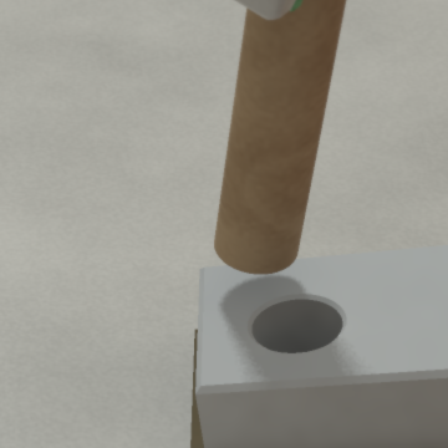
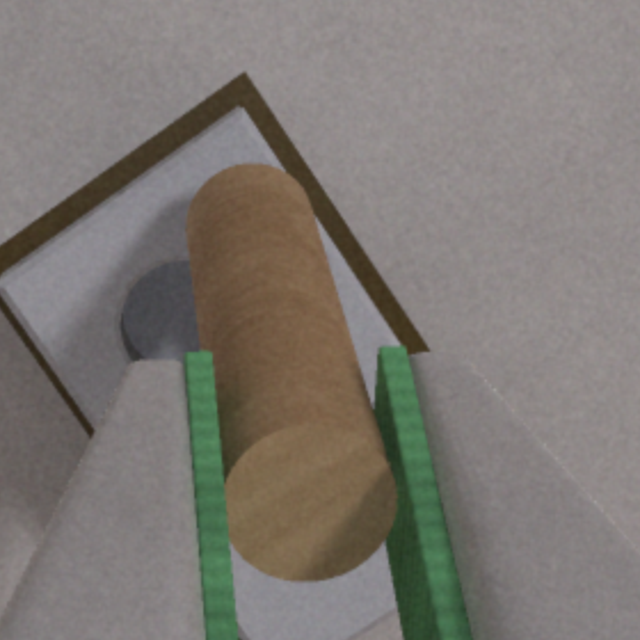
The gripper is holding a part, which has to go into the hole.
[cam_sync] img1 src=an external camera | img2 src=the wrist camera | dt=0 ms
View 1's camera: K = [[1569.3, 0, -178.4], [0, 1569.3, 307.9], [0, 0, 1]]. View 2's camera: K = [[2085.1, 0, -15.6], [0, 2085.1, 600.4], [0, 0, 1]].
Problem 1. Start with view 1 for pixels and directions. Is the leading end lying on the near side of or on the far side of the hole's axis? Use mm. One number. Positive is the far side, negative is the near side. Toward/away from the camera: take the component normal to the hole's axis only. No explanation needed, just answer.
9.9
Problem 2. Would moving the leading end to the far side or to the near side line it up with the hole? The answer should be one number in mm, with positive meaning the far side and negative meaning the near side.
-9.9
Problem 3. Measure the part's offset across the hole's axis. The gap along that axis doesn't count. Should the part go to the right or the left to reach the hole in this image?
The right
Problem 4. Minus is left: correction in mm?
3.9 mm
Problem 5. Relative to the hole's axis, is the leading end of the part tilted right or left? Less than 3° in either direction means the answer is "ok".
Left
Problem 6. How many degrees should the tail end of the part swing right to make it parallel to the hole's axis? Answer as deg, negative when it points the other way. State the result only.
-12
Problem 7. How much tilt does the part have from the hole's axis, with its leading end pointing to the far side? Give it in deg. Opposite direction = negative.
7
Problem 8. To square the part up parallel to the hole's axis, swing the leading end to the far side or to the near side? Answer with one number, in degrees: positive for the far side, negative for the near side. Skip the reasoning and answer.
-7
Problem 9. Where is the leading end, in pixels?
[255, 246]
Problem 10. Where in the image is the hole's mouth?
[296, 322]
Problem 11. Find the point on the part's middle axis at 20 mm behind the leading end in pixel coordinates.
[275, 126]
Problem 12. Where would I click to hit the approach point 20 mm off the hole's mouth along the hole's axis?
[281, 194]
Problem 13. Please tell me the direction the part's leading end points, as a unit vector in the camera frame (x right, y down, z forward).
[0.07, 0.71, 0.70]
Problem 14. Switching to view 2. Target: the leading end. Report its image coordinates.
[249, 225]
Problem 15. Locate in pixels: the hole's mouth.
[183, 324]
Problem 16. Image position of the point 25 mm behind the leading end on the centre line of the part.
[271, 329]
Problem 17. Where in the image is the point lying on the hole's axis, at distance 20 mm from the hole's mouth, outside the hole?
[186, 353]
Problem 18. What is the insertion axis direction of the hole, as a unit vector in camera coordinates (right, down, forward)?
[0.08, -0.24, 0.97]
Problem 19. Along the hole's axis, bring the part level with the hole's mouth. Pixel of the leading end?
[246, 220]
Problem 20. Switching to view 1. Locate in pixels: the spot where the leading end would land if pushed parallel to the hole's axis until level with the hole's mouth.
[260, 281]
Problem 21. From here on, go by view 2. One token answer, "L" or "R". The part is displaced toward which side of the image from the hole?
R
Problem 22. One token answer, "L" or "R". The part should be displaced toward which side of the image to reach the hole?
L
